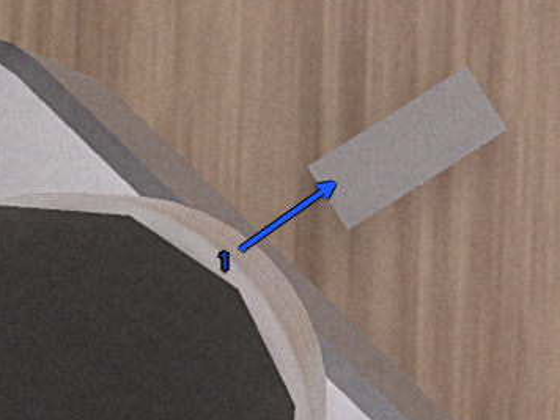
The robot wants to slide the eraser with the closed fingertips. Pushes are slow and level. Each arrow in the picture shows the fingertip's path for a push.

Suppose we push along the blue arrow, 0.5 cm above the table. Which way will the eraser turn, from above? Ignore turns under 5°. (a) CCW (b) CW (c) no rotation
c
